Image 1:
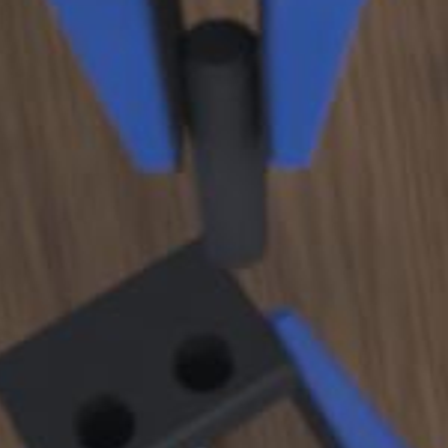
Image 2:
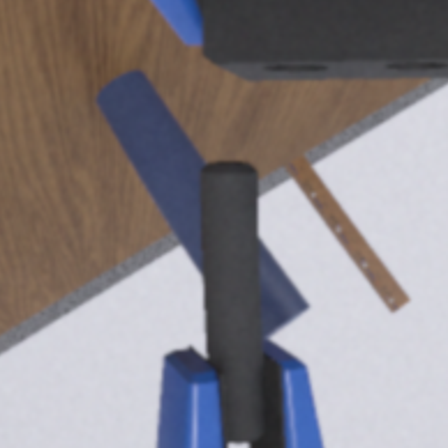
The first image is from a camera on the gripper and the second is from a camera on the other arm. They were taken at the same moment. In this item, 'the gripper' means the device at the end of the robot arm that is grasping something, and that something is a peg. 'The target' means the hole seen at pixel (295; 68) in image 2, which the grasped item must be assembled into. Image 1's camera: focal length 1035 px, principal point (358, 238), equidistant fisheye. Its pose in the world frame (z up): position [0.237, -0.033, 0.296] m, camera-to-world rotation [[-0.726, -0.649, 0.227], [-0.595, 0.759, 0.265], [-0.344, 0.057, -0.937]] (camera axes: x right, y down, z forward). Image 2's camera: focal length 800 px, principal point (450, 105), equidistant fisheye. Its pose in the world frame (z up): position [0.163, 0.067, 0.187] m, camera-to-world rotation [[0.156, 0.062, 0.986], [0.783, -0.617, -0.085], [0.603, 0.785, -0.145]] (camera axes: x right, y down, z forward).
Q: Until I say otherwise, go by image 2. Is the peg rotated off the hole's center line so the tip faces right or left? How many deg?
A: 1° right
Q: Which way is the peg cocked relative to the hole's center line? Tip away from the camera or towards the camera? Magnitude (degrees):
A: 4° towards
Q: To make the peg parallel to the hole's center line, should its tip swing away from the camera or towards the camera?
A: Away
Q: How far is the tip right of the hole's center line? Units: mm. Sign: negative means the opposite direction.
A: -10.9
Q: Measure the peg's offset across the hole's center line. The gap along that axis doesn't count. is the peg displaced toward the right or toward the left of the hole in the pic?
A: toward the left
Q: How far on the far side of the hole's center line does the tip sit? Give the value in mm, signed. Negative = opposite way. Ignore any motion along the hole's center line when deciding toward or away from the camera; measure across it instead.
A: +11.1
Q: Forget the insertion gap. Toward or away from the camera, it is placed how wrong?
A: Too far away from the camera
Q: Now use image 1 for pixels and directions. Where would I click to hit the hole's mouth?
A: (203, 362)
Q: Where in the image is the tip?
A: (237, 245)
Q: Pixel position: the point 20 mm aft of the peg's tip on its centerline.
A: (230, 177)
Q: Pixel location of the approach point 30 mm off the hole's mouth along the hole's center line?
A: (189, 298)
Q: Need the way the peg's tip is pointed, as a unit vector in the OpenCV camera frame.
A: [-0.05, 0.47, 0.88]
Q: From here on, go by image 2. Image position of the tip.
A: (229, 162)
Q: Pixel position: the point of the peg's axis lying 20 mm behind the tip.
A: (231, 278)
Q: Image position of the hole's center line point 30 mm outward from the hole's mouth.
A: (298, 259)
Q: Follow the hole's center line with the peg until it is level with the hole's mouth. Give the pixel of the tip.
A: (228, 75)
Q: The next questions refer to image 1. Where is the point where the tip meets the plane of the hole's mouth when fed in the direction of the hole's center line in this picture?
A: (239, 280)
